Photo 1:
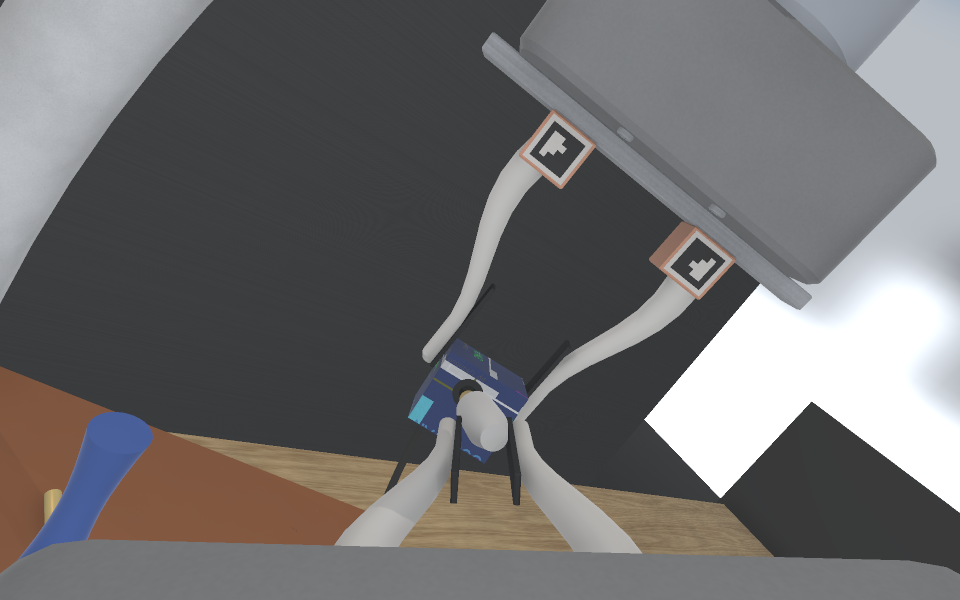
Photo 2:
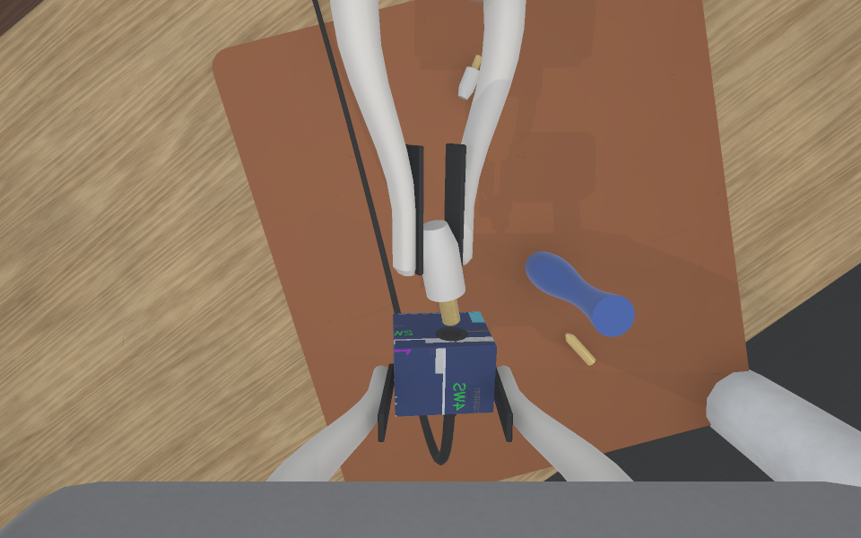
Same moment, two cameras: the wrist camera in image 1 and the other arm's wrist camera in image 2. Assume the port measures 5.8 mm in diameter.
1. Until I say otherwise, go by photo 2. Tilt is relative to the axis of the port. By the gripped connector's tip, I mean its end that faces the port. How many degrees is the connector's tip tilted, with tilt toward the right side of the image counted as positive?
10°
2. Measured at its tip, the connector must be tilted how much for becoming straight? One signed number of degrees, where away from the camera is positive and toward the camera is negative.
-9°
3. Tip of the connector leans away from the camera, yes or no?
Yes
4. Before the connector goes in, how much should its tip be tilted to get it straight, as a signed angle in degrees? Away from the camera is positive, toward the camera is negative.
-9°
